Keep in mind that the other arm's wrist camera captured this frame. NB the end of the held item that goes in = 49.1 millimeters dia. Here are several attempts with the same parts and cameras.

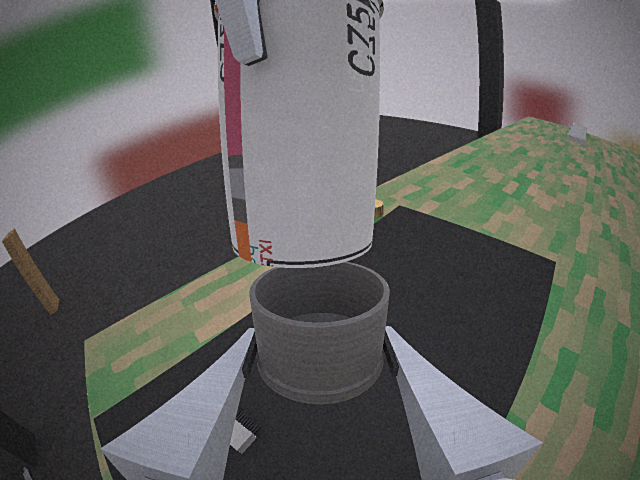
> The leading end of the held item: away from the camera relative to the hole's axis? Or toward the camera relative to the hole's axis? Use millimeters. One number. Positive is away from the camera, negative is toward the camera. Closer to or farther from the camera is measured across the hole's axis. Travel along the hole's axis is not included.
-17
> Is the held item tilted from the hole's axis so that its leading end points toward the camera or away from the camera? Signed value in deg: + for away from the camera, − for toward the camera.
0

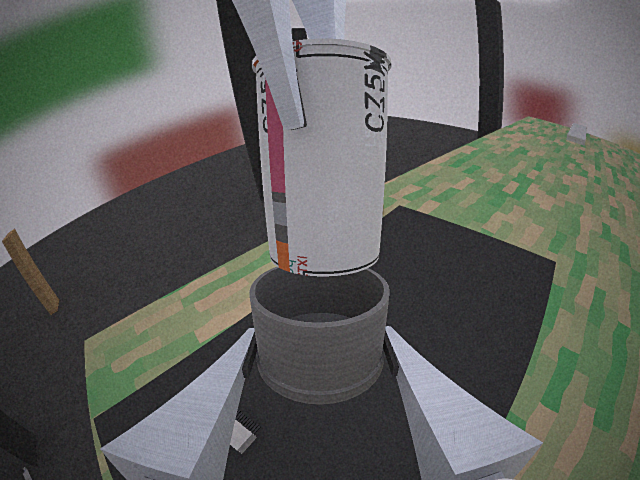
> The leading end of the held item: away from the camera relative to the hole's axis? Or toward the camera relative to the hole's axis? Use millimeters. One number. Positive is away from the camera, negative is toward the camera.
8
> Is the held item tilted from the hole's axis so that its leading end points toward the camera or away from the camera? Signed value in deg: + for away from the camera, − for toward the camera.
0

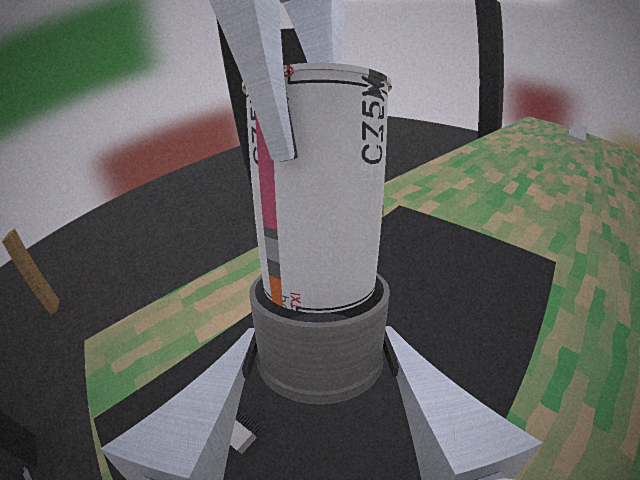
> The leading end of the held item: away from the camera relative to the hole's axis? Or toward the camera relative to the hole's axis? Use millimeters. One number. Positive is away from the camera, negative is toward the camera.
0
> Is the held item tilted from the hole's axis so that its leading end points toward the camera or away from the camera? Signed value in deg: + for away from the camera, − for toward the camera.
0

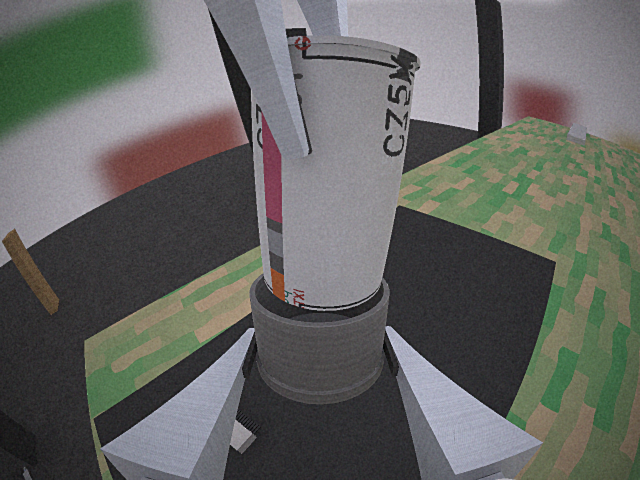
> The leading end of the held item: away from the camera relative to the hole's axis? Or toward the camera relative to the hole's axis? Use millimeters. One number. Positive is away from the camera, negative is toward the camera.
-5
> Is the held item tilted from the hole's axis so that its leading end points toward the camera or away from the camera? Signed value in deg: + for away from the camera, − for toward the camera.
8

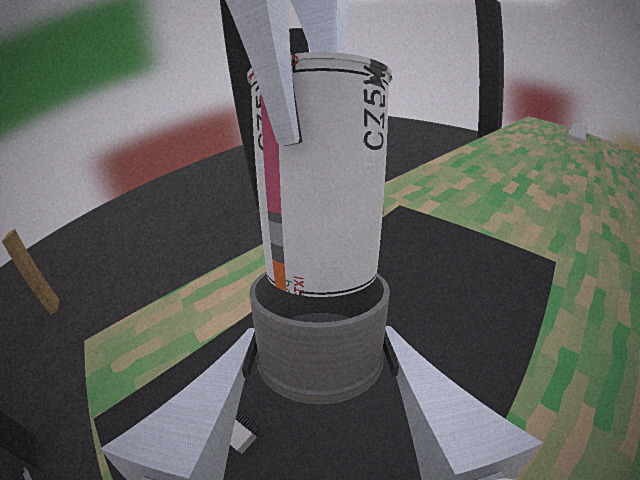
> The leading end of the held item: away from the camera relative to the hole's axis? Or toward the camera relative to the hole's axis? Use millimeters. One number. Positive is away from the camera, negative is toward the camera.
3
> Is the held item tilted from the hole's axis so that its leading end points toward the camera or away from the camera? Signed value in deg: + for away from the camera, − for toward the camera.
0
